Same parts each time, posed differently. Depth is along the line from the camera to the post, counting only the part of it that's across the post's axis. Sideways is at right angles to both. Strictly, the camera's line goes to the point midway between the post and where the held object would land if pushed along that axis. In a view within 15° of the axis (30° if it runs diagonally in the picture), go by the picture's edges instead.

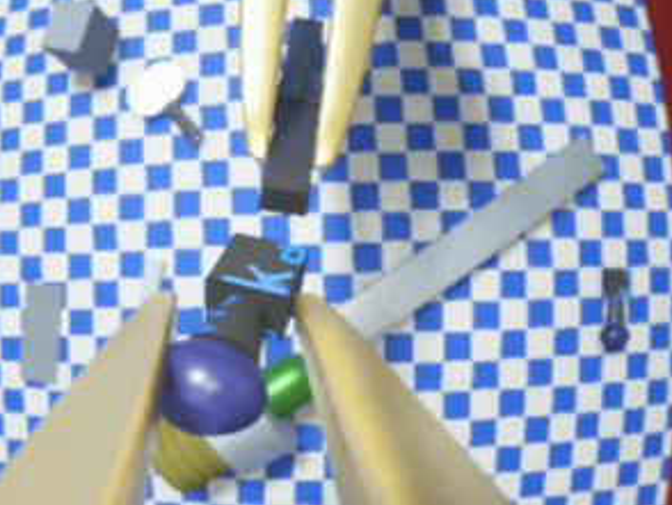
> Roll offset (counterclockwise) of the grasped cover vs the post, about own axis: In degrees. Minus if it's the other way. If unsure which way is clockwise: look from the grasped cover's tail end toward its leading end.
1
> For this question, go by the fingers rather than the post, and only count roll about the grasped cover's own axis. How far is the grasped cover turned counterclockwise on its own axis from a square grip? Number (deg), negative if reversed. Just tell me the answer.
-2
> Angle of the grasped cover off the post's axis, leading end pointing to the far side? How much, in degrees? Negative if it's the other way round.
4
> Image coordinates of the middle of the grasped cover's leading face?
(268, 261)
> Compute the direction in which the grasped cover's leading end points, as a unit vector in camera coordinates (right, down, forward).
[0.33, -0.56, 0.76]

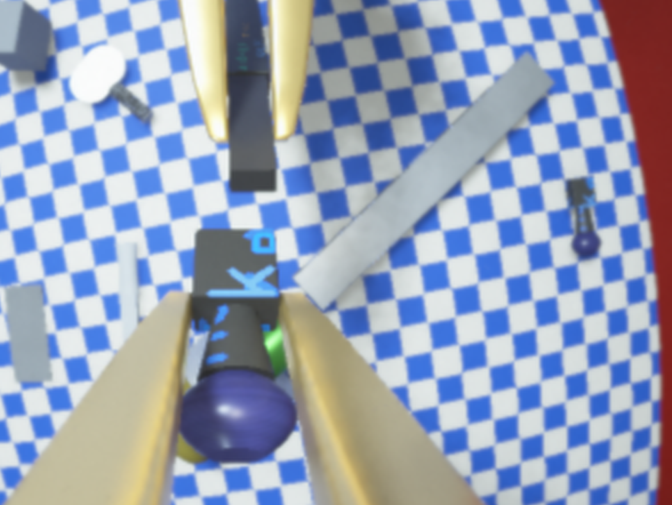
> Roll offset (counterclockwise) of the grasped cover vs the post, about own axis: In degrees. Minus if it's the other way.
-1
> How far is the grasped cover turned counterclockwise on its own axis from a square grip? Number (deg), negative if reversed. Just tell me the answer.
1
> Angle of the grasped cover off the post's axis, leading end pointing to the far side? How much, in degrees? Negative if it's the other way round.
-6
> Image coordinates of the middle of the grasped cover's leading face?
(235, 246)
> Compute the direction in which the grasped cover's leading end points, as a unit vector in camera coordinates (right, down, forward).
[0.01, -0.79, 0.62]

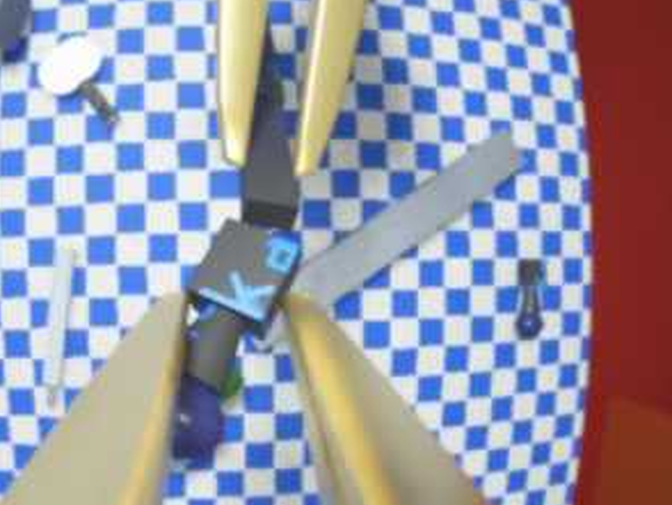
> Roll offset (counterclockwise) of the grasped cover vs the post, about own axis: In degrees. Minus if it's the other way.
11
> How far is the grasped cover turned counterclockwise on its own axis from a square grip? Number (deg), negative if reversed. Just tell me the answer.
5
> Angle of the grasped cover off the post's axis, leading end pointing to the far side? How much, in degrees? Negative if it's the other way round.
-19
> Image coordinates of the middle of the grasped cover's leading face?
(264, 244)
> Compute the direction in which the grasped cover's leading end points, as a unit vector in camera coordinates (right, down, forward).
[0.46, -0.82, 0.34]

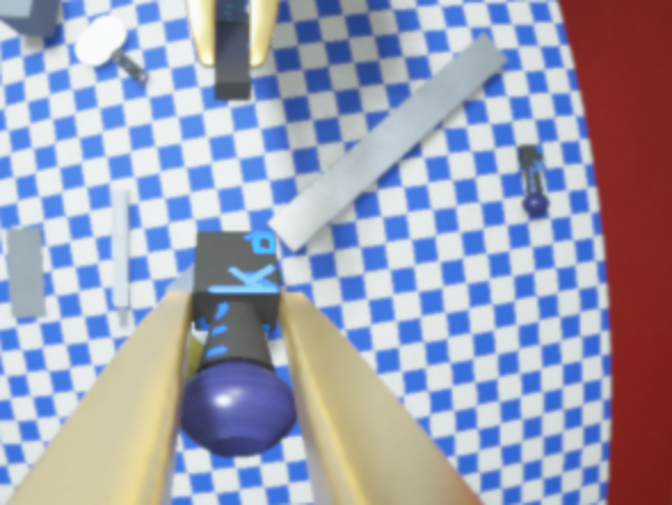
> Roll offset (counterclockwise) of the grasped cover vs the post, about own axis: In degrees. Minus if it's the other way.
0
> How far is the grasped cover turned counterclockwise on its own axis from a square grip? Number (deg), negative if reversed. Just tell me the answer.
0
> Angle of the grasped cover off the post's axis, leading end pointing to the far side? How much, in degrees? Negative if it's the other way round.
0
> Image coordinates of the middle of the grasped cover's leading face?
(235, 250)
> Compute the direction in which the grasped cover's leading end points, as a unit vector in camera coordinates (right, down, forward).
[0.01, -0.72, 0.69]

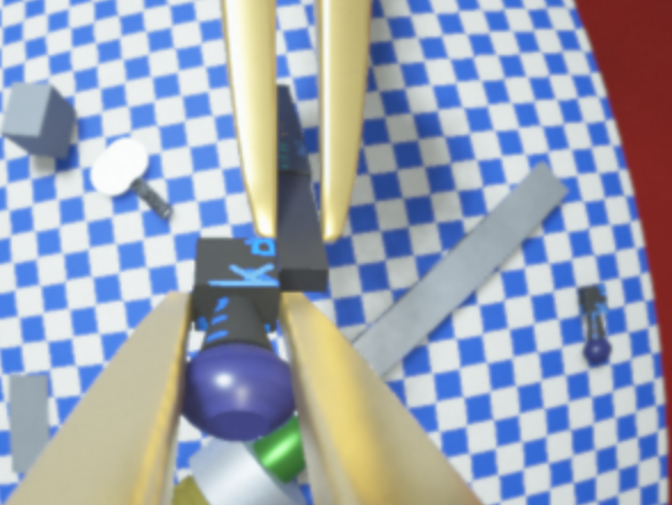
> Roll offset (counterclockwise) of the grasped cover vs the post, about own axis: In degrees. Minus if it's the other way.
0
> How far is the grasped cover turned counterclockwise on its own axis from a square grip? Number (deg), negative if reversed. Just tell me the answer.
0
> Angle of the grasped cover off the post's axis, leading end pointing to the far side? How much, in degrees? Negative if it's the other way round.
0
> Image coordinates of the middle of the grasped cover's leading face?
(234, 259)
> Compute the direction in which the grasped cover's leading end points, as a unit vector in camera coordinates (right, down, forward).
[0.01, -0.59, 0.81]

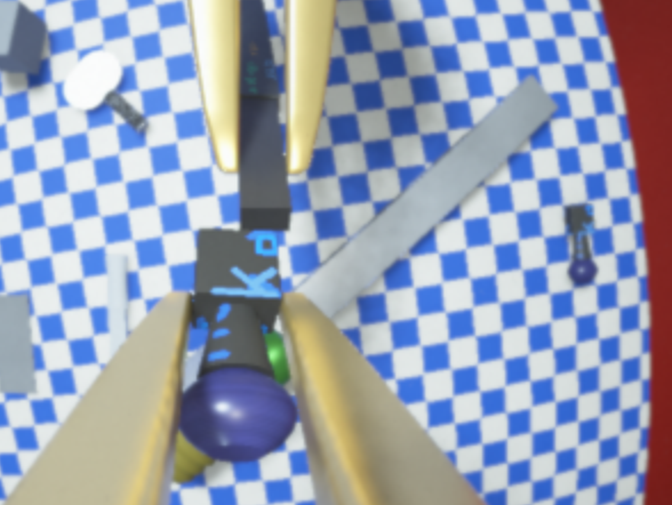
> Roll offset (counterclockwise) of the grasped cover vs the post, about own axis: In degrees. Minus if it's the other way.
-5
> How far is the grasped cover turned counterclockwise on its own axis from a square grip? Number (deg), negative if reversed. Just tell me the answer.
-5
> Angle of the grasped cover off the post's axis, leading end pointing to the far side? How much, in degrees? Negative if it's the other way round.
-4
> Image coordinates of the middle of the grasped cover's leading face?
(235, 247)
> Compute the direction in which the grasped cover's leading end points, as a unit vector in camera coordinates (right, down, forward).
[0.01, -0.77, 0.64]

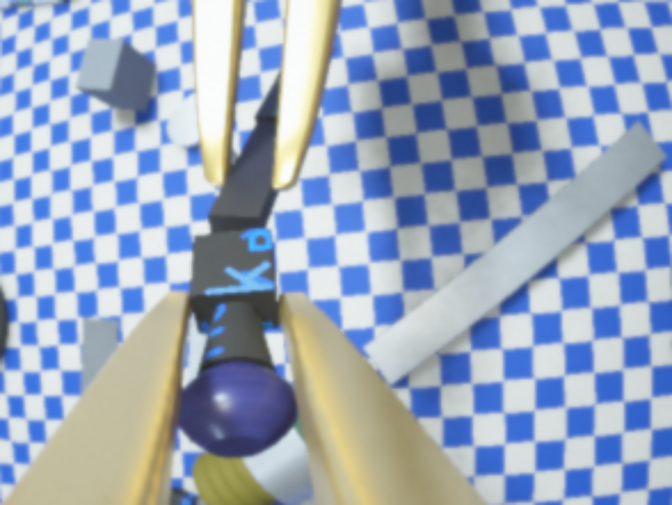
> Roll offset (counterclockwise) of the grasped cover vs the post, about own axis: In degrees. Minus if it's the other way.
0
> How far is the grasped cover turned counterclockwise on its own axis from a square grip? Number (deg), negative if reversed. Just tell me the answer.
8
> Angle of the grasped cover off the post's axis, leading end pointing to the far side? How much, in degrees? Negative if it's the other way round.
0
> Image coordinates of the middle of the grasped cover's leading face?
(235, 250)
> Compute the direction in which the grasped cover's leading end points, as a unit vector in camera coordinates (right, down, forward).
[0.01, -0.72, 0.69]

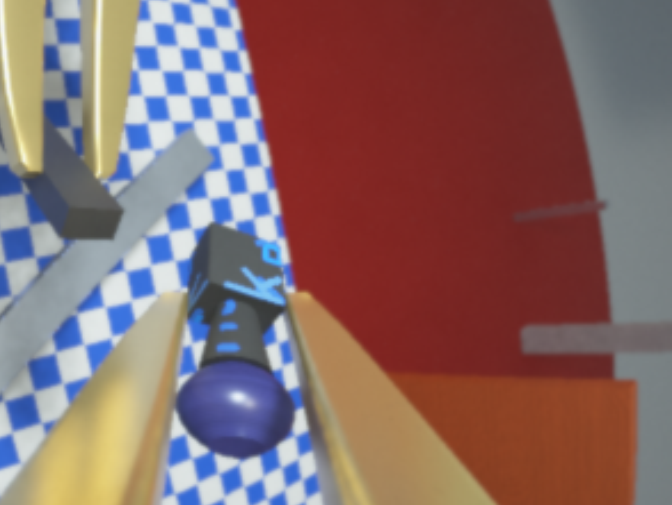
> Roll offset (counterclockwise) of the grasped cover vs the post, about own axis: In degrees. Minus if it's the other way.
3
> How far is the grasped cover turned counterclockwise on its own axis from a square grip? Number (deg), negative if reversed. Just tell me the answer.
-24
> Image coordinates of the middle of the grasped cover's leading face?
(234, 250)
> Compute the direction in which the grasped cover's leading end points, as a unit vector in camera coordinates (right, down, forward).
[0.01, -0.72, 0.69]
